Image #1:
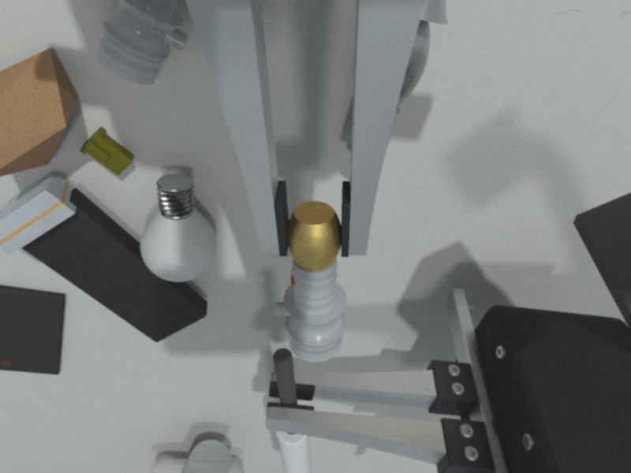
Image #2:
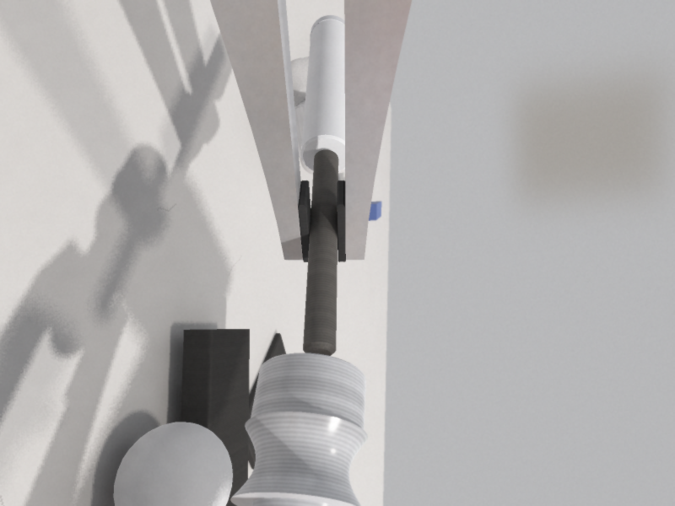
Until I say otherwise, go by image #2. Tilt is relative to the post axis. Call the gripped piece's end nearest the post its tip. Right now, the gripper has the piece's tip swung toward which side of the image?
Right
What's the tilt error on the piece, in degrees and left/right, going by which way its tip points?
3.8° right
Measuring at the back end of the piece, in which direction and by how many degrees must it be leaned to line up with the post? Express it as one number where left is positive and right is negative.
-3.8°
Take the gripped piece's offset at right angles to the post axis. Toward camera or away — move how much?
11.3 mm away from the camera.
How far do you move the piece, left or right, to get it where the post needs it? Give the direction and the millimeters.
1.0 mm right
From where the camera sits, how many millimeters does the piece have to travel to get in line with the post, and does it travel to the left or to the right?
1.0 mm, to the right
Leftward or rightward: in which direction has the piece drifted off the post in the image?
Leftward
